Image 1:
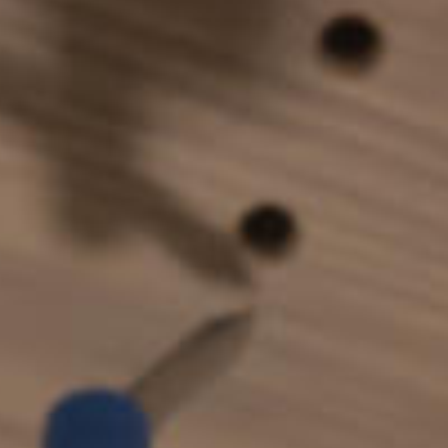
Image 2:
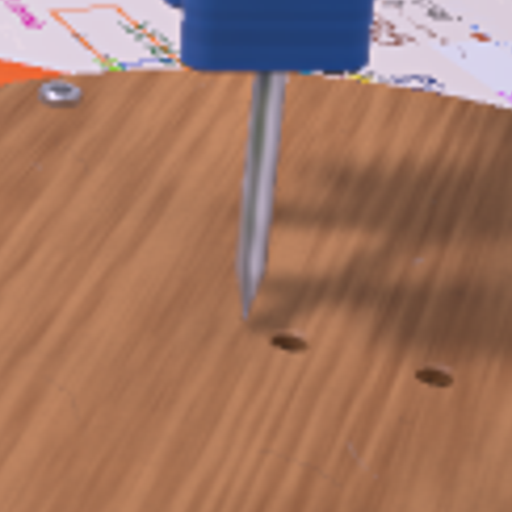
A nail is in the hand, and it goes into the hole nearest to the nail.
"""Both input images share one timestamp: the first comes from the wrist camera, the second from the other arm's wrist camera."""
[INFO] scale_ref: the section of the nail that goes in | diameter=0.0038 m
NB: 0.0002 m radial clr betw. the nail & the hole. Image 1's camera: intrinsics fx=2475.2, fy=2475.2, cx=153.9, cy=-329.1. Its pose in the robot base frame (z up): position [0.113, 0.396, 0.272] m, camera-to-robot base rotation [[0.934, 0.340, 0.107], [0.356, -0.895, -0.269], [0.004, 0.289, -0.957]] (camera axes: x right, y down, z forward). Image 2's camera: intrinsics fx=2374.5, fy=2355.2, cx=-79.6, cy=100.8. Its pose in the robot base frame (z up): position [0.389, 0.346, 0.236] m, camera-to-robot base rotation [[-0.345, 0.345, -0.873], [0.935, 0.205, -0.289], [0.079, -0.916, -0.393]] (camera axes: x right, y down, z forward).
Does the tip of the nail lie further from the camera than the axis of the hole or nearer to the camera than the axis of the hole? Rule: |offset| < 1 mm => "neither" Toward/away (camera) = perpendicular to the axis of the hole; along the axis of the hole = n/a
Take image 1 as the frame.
further
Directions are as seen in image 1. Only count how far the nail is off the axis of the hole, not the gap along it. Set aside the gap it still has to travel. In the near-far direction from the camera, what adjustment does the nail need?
Move it nearer the camera.
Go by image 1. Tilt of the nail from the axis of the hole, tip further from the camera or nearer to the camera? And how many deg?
7.0° further
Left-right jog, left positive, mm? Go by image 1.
-1 mm
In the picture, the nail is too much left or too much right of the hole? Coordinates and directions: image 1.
Too much left
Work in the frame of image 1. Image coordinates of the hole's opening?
(267, 233)
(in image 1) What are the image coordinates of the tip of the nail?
(255, 311)
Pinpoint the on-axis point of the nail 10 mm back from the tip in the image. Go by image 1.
(187, 370)
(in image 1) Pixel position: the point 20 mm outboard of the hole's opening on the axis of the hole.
(281, 389)
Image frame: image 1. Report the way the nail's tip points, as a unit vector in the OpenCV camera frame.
[0.51, -0.19, 0.84]
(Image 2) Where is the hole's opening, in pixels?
(290, 339)
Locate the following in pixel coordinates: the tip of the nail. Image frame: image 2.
(244, 318)
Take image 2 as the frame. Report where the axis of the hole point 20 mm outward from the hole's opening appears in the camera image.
(316, 178)
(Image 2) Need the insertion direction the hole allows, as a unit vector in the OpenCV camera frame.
[-0.08, 0.92, 0.39]
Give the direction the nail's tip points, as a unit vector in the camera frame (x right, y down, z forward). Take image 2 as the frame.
[-0.12, 0.98, -0.13]
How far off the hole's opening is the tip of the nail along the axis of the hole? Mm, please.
2 mm
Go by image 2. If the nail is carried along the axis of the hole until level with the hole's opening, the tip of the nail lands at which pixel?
(242, 333)
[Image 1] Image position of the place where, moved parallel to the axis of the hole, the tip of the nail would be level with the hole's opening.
(254, 297)
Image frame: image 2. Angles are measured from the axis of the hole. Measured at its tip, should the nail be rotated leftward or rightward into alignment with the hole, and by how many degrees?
Leftward, 2.9°
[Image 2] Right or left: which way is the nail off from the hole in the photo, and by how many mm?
Left, 5 mm
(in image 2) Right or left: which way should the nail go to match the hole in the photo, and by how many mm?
Right, 5 mm
